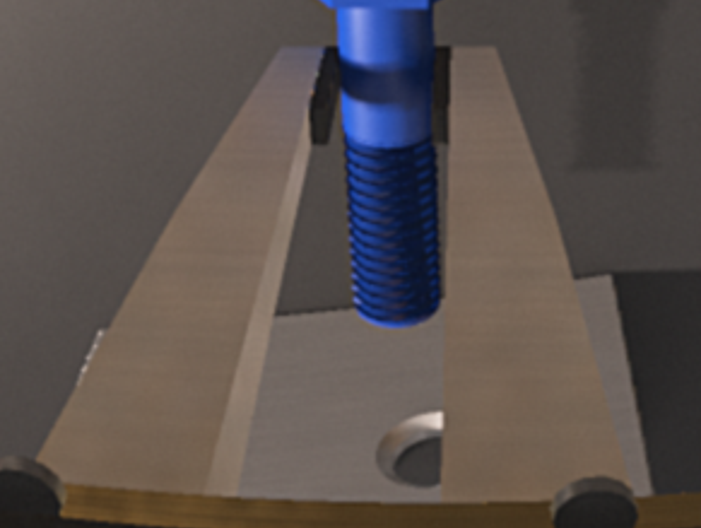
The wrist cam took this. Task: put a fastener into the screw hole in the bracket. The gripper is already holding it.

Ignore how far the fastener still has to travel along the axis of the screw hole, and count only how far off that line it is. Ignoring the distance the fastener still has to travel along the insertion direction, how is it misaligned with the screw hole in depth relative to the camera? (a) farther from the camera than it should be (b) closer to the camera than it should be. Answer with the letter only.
a
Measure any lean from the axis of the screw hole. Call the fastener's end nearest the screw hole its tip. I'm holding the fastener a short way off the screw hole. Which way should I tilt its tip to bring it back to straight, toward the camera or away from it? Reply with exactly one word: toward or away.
toward
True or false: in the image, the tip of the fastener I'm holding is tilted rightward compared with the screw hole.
False
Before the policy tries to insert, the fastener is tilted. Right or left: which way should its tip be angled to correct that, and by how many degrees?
Right, 8 degrees
